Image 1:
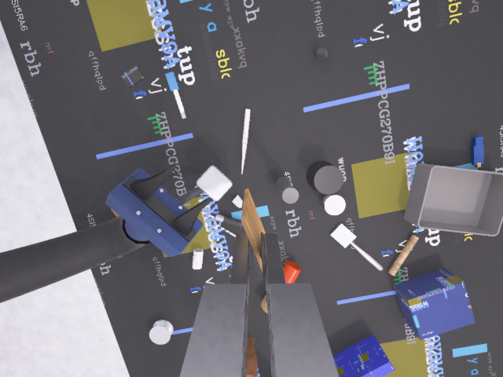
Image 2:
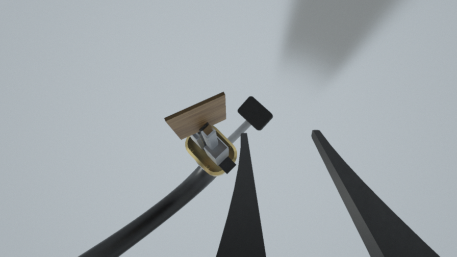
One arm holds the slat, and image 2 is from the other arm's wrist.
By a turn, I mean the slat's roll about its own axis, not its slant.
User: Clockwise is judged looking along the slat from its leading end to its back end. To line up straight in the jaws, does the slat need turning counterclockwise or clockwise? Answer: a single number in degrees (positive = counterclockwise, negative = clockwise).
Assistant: 19
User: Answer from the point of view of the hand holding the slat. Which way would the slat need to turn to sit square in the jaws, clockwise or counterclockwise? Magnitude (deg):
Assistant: Clockwise, 19°
